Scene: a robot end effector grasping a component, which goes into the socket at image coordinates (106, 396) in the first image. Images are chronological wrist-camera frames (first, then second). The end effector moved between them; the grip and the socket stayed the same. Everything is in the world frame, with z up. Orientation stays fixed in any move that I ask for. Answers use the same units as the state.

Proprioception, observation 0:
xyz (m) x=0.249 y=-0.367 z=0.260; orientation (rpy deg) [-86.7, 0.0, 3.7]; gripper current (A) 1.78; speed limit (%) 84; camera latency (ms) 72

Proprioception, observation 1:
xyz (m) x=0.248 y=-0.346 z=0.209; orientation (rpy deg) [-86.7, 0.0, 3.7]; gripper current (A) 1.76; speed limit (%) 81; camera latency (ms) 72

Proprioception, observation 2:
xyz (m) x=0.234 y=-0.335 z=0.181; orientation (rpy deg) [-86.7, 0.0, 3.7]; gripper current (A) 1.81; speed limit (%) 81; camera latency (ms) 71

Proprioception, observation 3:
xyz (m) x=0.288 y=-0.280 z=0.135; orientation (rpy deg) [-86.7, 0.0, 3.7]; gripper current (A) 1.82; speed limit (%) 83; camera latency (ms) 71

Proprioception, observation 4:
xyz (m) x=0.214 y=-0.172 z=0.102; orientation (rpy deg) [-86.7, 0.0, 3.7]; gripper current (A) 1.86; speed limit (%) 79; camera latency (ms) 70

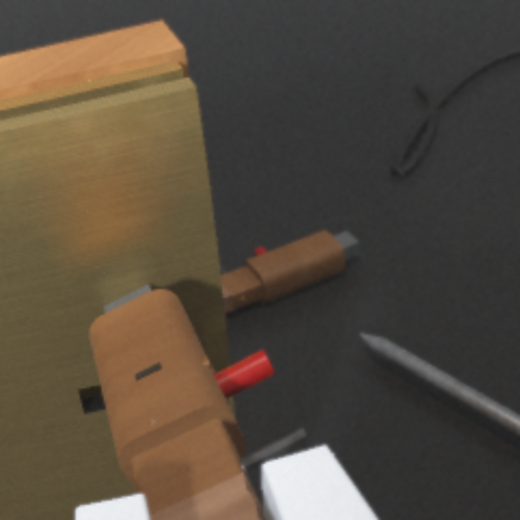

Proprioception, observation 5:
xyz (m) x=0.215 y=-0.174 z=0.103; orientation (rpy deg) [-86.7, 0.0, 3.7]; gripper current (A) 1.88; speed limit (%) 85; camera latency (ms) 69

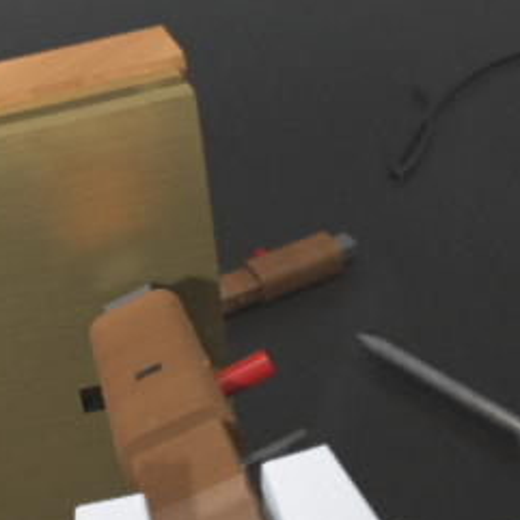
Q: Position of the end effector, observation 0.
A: x=0.249 y=-0.367 z=0.260
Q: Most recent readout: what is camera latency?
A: 69 ms
